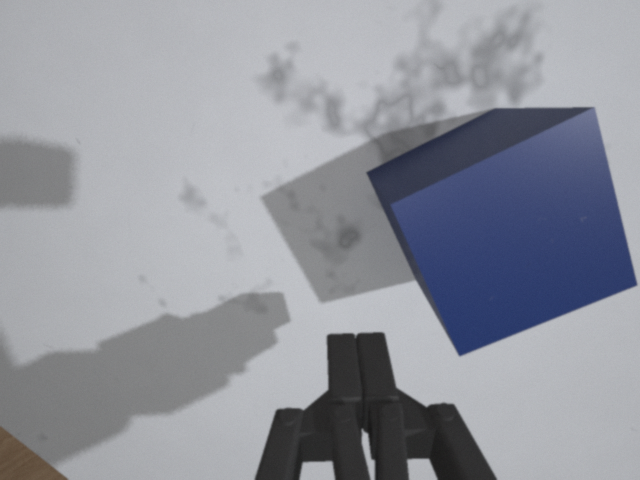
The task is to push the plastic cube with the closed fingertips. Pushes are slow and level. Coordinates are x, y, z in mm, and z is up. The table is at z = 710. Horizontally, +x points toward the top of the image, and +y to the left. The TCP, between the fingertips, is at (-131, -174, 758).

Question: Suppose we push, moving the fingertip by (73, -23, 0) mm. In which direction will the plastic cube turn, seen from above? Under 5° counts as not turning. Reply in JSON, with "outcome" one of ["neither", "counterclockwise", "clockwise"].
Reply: {"outcome": "clockwise"}

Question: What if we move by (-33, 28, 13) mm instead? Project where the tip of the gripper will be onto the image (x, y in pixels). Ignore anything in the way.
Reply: (277, 449)

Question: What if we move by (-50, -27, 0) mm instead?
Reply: (419, 453)
